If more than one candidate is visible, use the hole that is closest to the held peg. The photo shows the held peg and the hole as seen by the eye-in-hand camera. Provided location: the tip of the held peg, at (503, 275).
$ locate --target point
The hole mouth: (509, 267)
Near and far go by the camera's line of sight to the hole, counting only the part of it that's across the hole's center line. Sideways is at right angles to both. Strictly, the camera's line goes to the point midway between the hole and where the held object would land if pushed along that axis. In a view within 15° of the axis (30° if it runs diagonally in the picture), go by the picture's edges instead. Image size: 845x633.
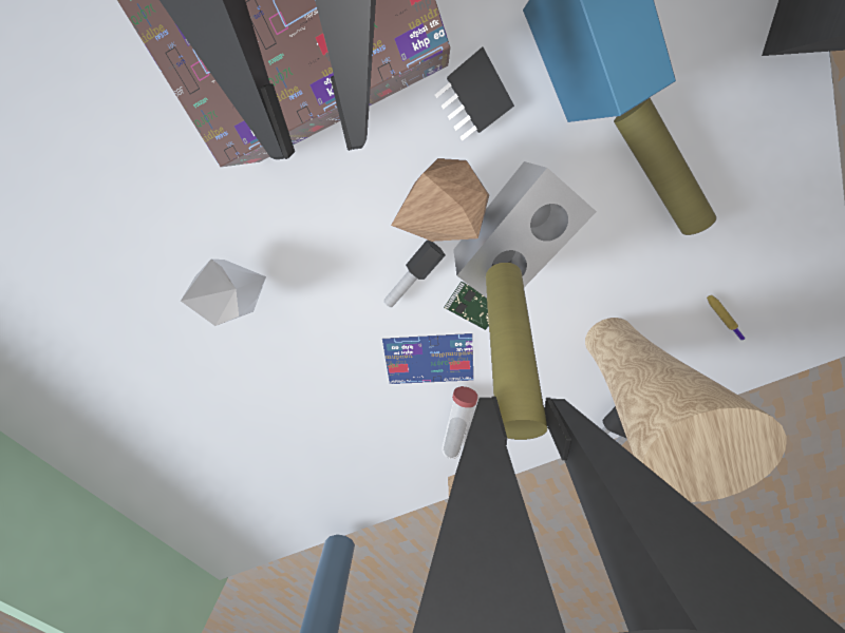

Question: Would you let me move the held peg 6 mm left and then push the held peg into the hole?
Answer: Not yet. That move goes the wrong way. Tilt the held peg's tail end 13 degrees right and 19 degrees to the near side, pivoting on its tip. Move the held peg 6 mm right. Then slide it straight in.
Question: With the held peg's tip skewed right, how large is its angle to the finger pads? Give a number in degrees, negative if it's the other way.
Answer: +2
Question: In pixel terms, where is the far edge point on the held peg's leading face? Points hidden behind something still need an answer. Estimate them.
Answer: (510, 286)
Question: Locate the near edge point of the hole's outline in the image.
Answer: (501, 252)
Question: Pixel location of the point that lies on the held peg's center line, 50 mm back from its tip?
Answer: (510, 337)
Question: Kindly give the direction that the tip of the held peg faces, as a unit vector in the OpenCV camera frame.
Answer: [0.07, -0.76, 0.65]
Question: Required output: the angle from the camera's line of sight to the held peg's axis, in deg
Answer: 44 degrees
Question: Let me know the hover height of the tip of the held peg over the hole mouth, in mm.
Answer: 9 mm
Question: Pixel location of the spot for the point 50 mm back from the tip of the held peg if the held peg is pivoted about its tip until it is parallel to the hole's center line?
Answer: (519, 309)
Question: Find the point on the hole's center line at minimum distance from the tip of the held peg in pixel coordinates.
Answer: (511, 271)
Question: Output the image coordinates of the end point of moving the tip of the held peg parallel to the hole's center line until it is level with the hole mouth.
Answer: (501, 271)
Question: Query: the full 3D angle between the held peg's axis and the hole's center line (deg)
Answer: 23 degrees
